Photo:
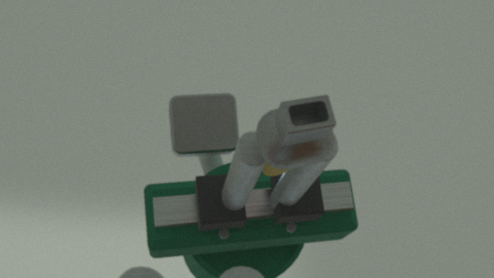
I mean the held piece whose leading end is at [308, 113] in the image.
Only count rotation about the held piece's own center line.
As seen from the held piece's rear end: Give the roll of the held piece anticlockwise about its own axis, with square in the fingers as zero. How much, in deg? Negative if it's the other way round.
-6
